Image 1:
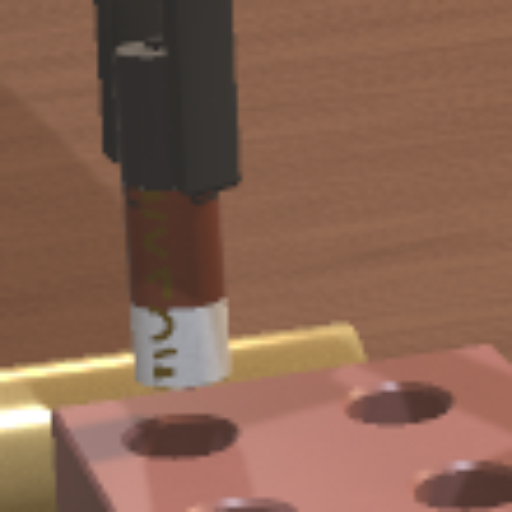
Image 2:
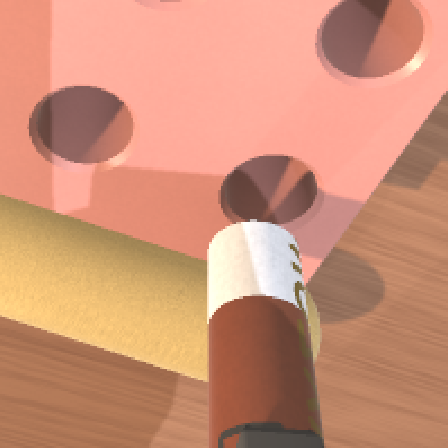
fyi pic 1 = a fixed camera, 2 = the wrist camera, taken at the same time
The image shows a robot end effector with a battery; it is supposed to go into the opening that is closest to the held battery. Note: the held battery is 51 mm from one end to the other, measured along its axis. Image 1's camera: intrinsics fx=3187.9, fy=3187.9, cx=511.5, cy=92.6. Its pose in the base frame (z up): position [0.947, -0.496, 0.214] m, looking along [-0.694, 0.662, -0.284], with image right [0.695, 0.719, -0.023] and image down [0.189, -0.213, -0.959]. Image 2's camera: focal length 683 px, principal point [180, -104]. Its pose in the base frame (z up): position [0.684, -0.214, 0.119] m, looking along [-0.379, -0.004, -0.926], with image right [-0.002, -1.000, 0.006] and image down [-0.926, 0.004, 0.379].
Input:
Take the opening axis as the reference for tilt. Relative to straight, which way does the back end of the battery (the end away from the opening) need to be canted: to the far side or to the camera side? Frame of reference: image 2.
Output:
Camera side
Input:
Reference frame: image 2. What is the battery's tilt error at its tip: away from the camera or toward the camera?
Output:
The tip is off by 4° toward the camera.
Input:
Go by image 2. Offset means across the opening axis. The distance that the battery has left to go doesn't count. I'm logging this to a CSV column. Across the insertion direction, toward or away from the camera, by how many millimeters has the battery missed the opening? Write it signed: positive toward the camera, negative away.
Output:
-3
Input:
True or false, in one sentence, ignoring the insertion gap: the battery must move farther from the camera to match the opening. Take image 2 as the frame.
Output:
False, it must not move farther from the camera.
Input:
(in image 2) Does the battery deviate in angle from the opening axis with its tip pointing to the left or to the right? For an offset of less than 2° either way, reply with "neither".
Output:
right
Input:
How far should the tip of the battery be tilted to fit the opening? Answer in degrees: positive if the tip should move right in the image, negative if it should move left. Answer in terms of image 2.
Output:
-3°
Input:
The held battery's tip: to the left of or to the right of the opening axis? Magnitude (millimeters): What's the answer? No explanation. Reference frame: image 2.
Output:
4 mm left
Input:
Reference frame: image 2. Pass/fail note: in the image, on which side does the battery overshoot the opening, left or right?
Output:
Left
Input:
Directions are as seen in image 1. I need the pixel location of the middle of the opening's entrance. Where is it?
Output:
[180, 436]
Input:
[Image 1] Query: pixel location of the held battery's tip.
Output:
[183, 376]
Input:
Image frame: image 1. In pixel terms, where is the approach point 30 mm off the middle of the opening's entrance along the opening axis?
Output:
[169, 244]
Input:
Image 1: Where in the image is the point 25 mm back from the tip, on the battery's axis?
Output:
[172, 213]
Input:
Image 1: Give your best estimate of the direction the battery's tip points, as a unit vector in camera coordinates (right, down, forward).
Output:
[0.04, 0.98, 0.20]
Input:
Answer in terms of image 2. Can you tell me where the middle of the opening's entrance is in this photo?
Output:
[272, 195]
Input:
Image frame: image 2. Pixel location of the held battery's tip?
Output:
[253, 249]
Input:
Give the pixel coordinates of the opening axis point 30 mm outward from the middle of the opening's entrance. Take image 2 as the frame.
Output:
[303, 382]
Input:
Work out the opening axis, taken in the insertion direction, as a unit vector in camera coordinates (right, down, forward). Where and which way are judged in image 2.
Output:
[-0.01, -0.38, 0.93]
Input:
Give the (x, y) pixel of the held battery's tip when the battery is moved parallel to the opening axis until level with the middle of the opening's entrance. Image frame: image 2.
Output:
[249, 211]
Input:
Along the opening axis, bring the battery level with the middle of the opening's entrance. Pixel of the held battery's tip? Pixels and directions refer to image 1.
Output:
[185, 422]
